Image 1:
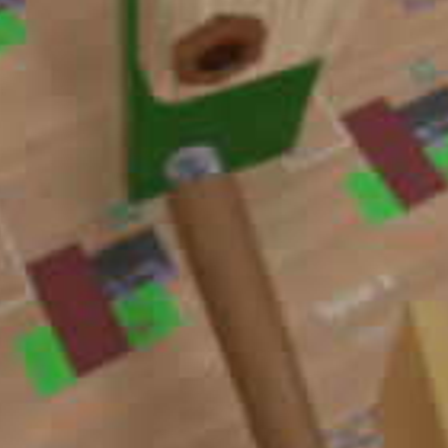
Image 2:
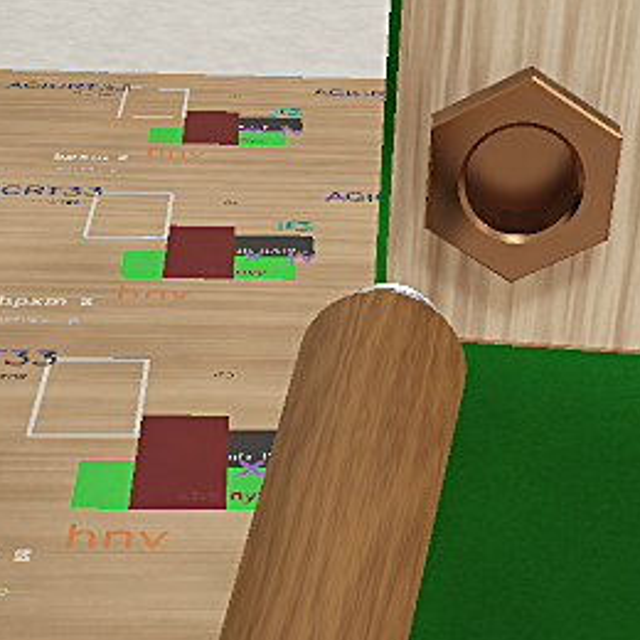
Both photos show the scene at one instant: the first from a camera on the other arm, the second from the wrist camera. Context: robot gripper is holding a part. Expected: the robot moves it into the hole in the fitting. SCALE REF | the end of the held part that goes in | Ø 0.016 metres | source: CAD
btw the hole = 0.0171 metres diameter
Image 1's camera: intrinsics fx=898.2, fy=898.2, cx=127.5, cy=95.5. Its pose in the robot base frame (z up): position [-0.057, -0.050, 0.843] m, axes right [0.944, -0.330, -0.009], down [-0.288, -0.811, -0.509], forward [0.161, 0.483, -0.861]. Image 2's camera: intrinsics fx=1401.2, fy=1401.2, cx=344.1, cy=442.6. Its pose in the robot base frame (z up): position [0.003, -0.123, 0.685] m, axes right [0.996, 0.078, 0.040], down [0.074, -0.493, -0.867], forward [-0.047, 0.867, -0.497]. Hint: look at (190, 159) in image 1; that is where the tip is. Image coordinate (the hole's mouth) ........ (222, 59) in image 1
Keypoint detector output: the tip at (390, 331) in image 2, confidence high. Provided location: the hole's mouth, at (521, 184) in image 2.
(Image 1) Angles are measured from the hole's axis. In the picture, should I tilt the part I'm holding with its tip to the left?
Yes

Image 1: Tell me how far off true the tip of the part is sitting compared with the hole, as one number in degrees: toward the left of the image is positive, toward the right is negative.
-3°

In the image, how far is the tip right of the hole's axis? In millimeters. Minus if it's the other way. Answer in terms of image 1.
-21

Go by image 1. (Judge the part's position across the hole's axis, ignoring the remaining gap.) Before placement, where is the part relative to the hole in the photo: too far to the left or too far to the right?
It's too far to the left.

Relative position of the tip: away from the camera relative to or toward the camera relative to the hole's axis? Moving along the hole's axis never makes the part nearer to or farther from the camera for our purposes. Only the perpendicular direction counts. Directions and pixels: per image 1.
away

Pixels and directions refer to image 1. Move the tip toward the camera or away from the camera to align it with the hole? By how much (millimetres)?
toward, 11 mm
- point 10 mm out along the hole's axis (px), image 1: (234, 85)
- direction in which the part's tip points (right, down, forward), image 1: [-0.27, -0.83, 0.48]
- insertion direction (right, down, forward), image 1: [-0.33, -0.81, 0.48]
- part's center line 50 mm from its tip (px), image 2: (342, 523)
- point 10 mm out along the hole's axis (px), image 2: (523, 207)
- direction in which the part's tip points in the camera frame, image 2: [0.14, -0.50, 0.85]
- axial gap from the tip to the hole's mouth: 21 mm
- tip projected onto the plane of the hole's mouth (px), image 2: (397, 273)
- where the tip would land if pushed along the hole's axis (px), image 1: (165, 102)

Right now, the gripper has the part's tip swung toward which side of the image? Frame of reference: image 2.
Right
